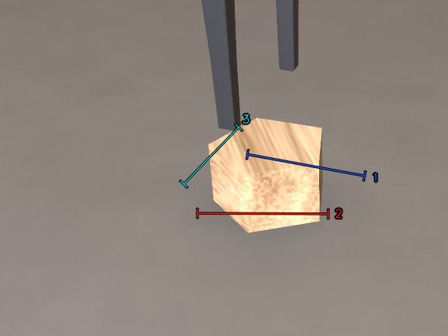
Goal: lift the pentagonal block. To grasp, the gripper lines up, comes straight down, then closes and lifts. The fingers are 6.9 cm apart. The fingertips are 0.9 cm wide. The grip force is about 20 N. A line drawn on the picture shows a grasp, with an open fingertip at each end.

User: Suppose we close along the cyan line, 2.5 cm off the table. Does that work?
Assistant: No.
